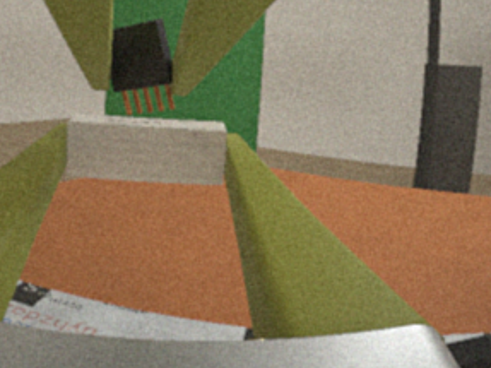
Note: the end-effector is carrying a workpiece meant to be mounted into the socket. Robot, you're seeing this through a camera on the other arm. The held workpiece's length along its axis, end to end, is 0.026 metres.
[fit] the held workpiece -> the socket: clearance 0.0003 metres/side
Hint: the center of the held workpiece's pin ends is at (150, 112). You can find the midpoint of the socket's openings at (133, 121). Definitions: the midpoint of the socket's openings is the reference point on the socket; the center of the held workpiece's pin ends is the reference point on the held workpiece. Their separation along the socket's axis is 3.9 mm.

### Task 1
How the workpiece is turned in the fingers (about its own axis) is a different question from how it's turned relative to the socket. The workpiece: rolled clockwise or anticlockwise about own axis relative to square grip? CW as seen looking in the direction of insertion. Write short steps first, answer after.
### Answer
Across its tip, its midline runs from (128, 114) to (174, 108)
Square in the fingers, that would run from (125, 117) to (175, 106)
So it's rolled about 29° clockwise
So: clockwise
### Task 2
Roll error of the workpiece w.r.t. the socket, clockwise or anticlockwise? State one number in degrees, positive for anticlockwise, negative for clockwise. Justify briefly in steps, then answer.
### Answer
Across its tip, its midline runs from (128, 114) to (174, 108)
Matched to the socket, that would run from (125, 117) to (176, 106)
So it's rolled about 23° clockwise
So: -23
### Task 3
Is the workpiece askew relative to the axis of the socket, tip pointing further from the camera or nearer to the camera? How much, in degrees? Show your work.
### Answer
If it were straight, the workpiece would be seen about 78° from end-on
It's seen about 79° from end-on
Its tail end leans 79 - 78 = 1° further from the camera, so its tip points nearer to the camera
So: nearer, 1°
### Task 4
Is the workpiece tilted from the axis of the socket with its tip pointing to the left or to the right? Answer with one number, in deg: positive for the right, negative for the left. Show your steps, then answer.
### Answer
Tip at (150, 112)
20 mm back along its center line: (134, 44)
If it were straight, that would be at (154, 43)
The difference has a component of 19.1 px to the left
At about 3.51 px/mm, that's 19.1 / 3.51 = 5.4 mm
Its tail end leans asin(5.4 / 20) = 16° that way, so its tip points to the right
So: 16
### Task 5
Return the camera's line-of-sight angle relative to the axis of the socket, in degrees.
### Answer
76°
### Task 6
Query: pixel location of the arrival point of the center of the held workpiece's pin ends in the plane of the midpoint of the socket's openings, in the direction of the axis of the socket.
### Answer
(149, 125)
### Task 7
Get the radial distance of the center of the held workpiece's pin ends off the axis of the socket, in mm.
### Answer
6.0 mm
